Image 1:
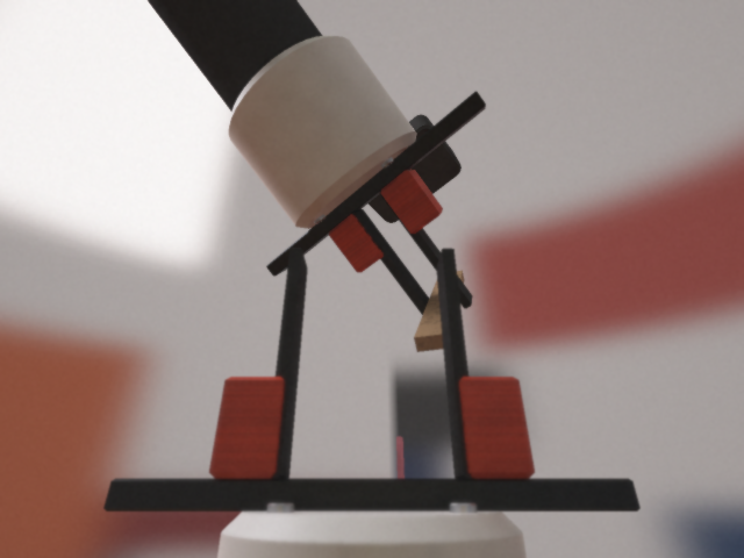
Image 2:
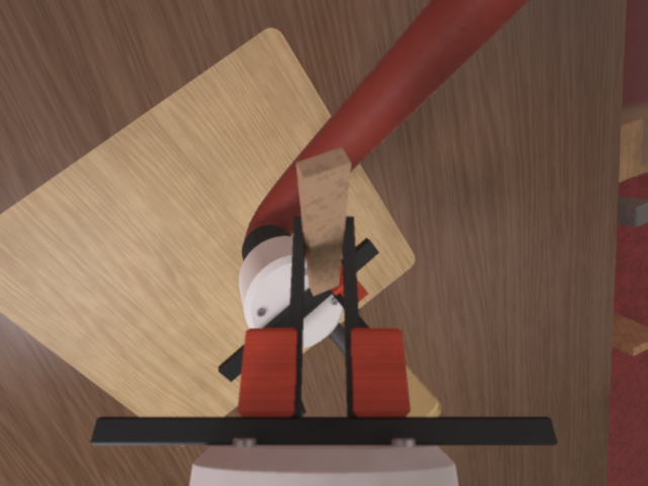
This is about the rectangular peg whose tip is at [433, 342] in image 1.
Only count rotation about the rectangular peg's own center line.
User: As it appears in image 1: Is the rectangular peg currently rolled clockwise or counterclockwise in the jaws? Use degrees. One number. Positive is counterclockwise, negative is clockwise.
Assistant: -23.7
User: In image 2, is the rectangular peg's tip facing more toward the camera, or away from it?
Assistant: away
